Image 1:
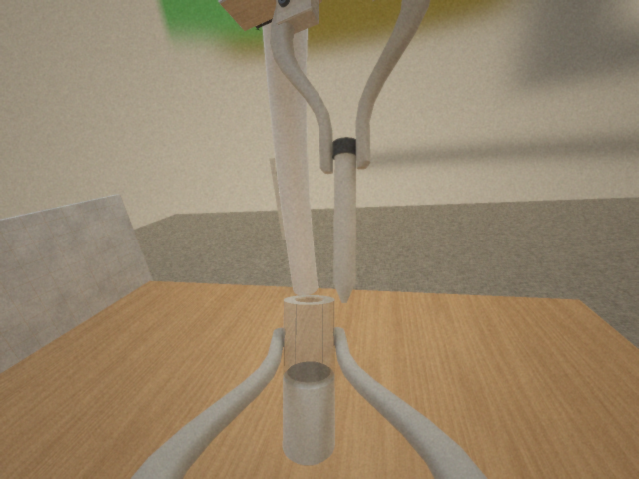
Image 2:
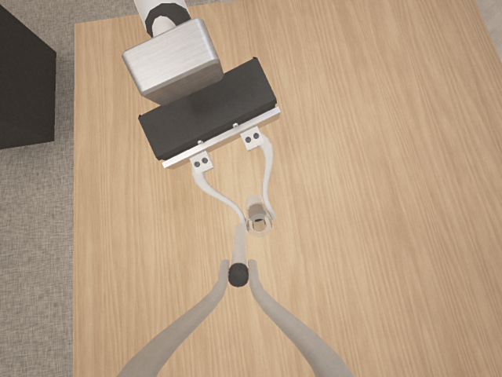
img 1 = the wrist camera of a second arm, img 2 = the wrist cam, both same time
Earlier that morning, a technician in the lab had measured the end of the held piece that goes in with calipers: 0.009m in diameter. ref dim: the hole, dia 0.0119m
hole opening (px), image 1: (309, 299)
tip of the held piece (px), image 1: (344, 302)
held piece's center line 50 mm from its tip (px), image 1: (345, 179)
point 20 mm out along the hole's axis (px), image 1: (309, 253)
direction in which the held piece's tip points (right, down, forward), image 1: [-0.01, 1.00, -0.06]
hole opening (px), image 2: (259, 225)
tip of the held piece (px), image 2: (240, 224)
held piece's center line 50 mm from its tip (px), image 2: (239, 260)
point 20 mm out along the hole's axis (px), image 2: (261, 237)
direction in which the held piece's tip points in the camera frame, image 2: [-0.04, -0.26, 0.97]
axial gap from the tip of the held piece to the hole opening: 0.2 mm
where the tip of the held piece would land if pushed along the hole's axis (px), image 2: (240, 224)
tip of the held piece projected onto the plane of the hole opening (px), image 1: (344, 303)

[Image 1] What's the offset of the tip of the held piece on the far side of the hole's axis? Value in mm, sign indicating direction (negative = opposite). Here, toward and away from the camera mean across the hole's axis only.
-7.4

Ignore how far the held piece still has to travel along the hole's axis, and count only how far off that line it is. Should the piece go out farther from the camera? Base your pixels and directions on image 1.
Yes

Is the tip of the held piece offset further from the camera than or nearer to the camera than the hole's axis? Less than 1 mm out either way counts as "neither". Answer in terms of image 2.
nearer

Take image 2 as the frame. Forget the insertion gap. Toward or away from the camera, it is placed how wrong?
Too much toward the camera
